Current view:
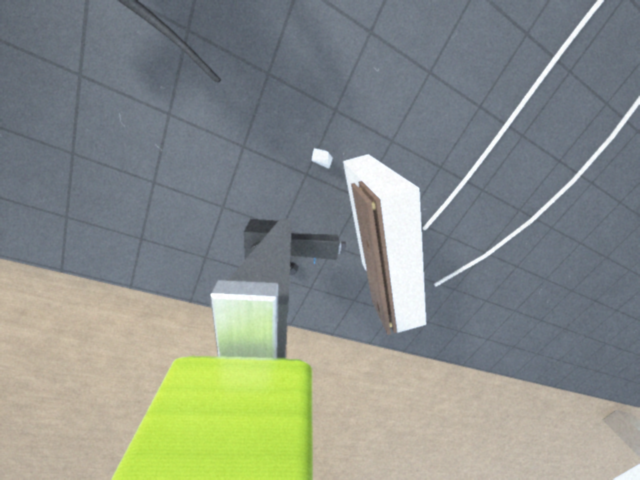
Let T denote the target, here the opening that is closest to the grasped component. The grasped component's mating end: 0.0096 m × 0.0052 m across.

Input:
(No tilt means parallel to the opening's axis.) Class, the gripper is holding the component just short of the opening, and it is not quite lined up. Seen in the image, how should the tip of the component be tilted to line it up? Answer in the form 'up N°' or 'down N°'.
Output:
up 19°
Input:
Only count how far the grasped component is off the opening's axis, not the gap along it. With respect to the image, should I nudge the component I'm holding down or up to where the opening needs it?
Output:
down
